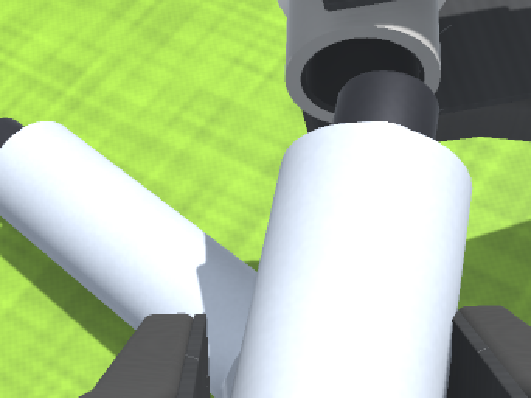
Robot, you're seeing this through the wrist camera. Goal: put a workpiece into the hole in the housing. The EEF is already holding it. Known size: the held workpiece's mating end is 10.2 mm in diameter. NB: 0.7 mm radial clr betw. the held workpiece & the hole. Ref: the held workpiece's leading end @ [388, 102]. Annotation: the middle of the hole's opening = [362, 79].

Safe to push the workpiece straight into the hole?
Not yet. Swing the workpiece's back end 9° to the right, pivoting on its tip. Move the workpiece 2.6 mm to the left and 0.7 mm further from the camera. Then guide it straight in.
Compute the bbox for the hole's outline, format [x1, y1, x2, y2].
[305, 41, 419, 114]
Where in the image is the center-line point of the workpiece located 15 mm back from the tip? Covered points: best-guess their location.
[366, 230]
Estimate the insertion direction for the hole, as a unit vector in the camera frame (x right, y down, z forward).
[0.04, -0.91, 0.40]
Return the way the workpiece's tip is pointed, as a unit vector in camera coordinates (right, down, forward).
[0.19, -0.90, 0.40]
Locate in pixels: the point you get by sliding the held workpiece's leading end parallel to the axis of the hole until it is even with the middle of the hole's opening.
[388, 74]
